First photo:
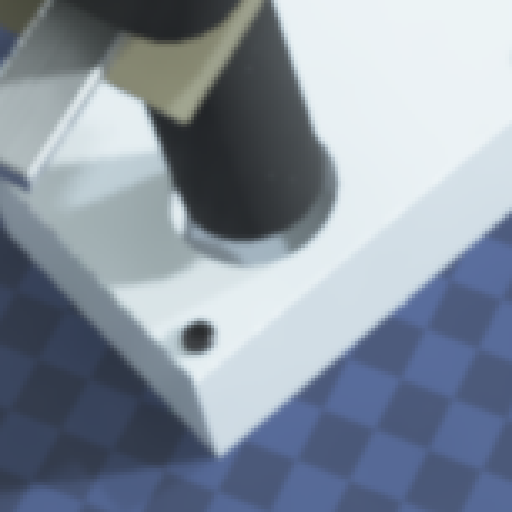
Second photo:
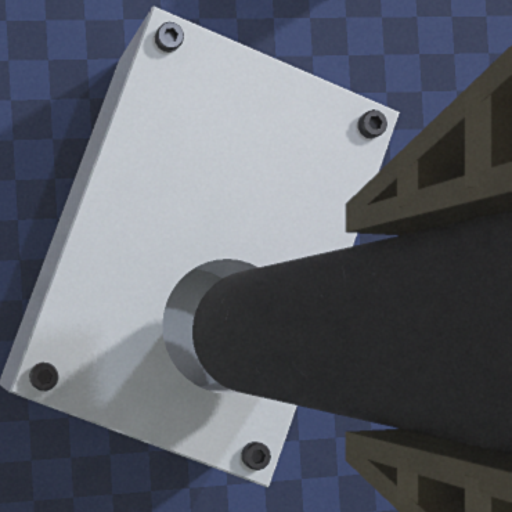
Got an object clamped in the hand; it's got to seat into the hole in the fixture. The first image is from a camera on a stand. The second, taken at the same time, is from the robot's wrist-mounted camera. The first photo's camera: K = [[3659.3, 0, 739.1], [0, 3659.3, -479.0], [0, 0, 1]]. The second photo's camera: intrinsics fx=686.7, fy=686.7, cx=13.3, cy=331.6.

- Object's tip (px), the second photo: (252, 332)
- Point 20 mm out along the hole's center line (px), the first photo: (238, 131)
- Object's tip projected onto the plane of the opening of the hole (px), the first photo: (257, 200)
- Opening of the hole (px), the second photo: (228, 326)
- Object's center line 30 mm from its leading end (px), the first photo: (219, 84)
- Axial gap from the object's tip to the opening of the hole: 9 mm
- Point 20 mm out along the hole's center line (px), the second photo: (272, 323)
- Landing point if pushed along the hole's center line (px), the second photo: (234, 332)
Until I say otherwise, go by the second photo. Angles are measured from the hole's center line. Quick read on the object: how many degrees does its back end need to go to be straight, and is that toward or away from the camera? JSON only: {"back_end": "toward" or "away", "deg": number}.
{"back_end": "away", "deg": 2}
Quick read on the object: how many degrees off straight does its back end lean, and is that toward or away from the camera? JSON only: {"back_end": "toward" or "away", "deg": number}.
{"back_end": "toward", "deg": 2}
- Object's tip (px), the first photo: (251, 175)
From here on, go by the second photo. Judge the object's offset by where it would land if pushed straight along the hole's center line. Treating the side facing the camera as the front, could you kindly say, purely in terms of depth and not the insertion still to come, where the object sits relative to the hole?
Behind it
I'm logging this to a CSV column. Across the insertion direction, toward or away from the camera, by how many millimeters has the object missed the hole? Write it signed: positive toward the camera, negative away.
-1
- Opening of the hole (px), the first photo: (254, 190)
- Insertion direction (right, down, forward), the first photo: [0.02, 0.63, 0.78]
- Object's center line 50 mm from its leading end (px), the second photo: (411, 332)
